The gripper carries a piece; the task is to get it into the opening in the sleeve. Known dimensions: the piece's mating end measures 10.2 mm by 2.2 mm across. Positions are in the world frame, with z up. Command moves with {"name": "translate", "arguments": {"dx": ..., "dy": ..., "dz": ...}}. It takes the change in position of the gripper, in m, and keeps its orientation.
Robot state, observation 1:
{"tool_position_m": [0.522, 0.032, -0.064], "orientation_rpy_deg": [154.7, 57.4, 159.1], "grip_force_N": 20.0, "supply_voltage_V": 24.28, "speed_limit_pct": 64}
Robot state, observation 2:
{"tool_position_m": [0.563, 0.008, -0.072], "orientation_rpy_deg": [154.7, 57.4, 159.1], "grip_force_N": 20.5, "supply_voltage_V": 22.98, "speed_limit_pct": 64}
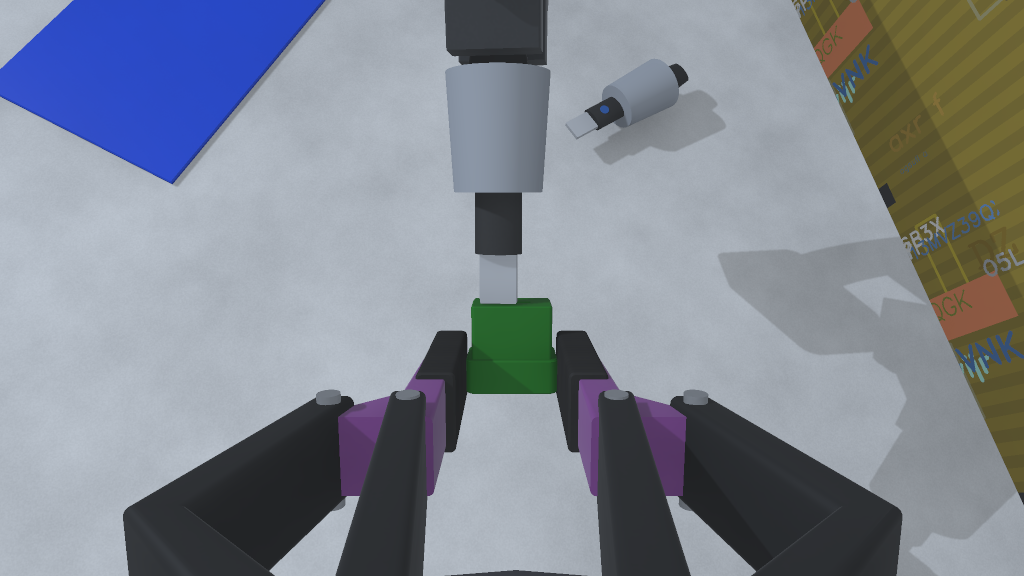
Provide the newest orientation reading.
[154.7, 57.4, 159.1]
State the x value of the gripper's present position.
0.563
